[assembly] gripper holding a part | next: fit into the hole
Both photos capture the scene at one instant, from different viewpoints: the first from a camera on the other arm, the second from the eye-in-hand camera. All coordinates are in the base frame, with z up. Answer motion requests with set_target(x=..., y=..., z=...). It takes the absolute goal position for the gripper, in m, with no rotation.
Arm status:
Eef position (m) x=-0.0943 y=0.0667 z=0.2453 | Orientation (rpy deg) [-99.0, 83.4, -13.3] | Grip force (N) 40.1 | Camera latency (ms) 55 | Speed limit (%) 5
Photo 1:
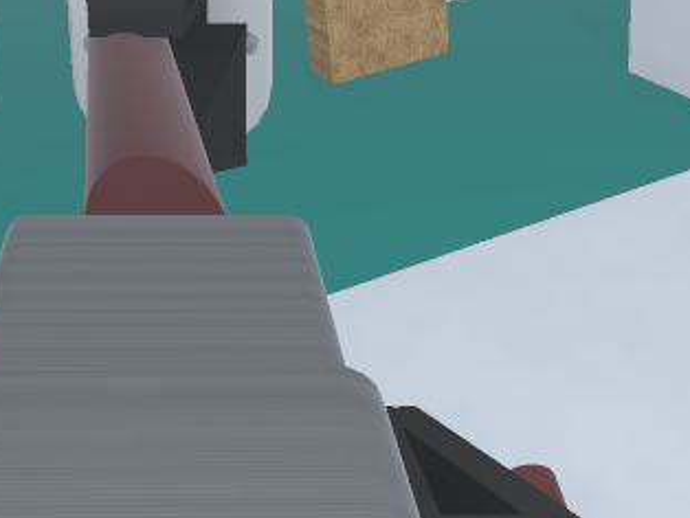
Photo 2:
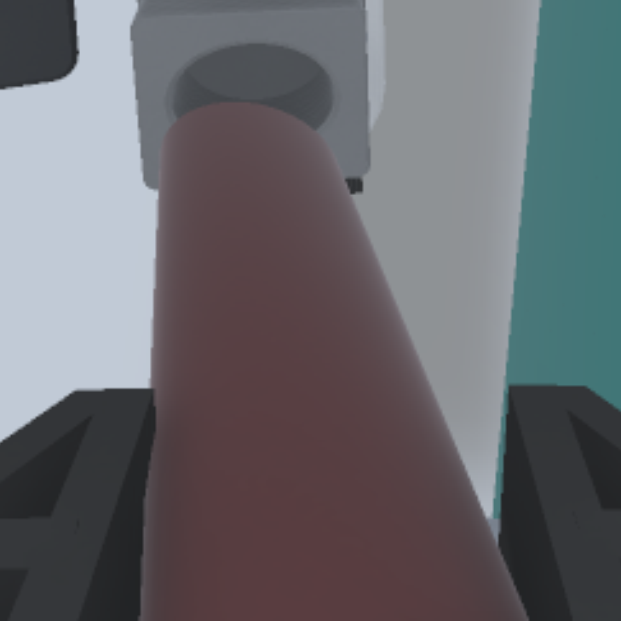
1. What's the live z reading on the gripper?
0.2453 m
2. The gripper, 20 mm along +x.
set_target(x=-0.0743, y=0.0667, z=0.2453)
